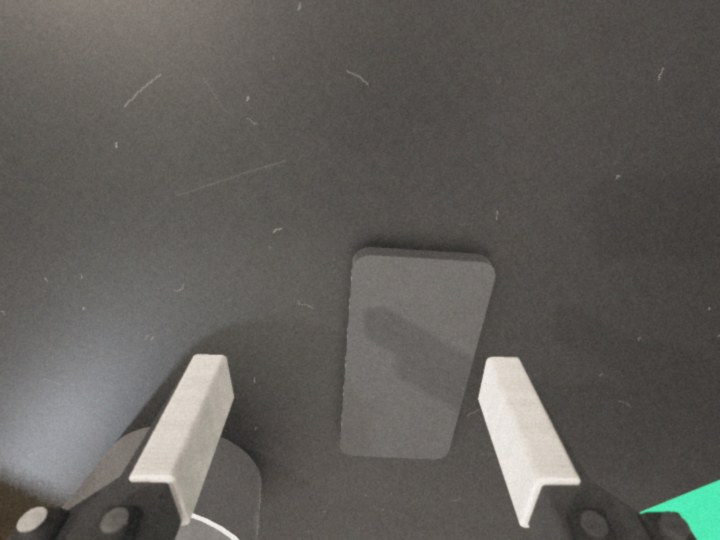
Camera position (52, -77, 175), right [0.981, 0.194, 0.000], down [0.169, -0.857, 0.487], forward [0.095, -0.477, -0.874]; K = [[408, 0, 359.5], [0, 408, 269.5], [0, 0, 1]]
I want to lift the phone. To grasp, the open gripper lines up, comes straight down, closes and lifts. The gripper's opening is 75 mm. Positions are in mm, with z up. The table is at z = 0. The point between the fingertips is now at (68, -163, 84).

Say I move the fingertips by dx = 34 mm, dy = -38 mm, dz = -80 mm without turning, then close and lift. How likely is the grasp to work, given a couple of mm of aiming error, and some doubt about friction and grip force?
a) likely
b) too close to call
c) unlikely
b

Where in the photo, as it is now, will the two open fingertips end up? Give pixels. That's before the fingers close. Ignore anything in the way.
(335, 330) and (478, 331)

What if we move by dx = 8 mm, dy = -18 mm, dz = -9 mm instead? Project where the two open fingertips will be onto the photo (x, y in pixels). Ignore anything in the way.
(259, 401) and (479, 402)

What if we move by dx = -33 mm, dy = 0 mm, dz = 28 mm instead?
(52, 444) and (378, 446)

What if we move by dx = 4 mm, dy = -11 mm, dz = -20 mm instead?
(254, 361) and (466, 363)

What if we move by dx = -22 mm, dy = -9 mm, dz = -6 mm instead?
(164, 373) and (401, 375)

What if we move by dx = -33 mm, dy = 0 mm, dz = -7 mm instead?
(128, 344) and (372, 346)

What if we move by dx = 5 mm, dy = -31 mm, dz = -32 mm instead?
(260, 377) and (446, 379)

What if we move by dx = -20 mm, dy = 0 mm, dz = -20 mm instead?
(186, 325) and (409, 327)

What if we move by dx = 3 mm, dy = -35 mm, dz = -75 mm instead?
(274, 321) and (424, 323)
